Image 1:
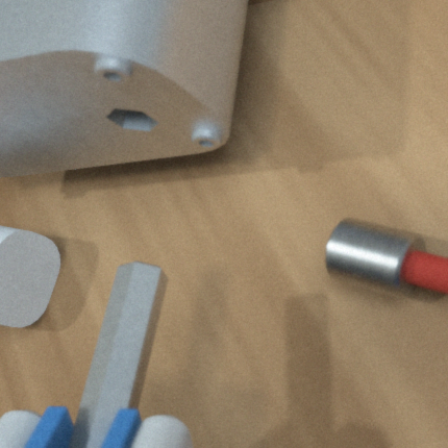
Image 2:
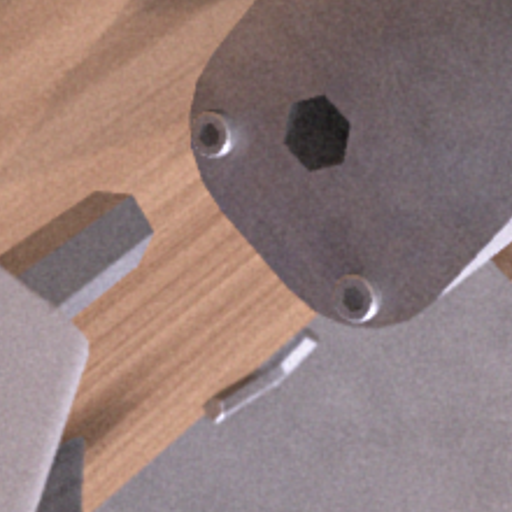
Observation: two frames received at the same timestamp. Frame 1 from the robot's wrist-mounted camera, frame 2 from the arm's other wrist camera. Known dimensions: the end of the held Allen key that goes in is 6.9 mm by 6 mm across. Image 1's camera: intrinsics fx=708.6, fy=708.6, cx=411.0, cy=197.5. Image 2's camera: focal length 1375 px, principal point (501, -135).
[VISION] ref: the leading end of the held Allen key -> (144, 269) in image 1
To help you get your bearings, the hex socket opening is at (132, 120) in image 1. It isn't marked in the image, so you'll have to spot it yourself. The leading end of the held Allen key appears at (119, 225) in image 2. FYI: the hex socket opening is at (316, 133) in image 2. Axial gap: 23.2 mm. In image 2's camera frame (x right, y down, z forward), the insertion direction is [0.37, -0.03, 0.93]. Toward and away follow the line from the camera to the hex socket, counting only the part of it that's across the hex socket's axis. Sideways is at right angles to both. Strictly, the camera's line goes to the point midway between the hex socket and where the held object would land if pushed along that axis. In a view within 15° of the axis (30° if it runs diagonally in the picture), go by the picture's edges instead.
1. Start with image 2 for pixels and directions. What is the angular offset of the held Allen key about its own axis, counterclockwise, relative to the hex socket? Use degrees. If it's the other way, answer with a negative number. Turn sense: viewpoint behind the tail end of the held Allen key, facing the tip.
-19

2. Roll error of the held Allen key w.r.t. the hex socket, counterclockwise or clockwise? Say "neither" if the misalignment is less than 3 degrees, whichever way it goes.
Clockwise

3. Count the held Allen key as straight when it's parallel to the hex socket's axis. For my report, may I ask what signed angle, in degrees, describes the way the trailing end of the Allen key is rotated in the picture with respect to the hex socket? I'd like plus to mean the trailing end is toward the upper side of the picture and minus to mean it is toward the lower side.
-9°

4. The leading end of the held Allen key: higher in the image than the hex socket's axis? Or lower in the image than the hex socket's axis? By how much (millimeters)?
0.6 mm lower

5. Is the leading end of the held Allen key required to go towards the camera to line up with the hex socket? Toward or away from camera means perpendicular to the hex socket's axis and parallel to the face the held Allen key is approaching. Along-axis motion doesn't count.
Yes

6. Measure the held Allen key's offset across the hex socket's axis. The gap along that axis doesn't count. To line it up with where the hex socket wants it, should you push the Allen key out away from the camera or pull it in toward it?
Pull in
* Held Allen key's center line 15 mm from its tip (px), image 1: (117, 376)
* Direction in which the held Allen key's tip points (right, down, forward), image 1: [0.05, -0.87, 0.50]
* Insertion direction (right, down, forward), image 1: [0.03, -0.93, 0.36]
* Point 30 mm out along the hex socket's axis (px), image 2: (116, 218)
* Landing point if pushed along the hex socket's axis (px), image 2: (271, 159)
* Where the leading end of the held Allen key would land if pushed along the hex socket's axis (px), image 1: (170, 120)

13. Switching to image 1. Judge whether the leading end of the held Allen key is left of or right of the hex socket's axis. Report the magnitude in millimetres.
5.2 mm right

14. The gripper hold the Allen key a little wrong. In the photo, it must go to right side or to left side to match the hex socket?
Left side

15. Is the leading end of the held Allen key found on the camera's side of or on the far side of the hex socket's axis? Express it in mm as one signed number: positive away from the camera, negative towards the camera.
-2.4

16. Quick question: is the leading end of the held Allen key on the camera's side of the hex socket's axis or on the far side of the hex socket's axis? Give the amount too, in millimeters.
2.4 mm to the camera's side

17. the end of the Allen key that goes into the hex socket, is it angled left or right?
right
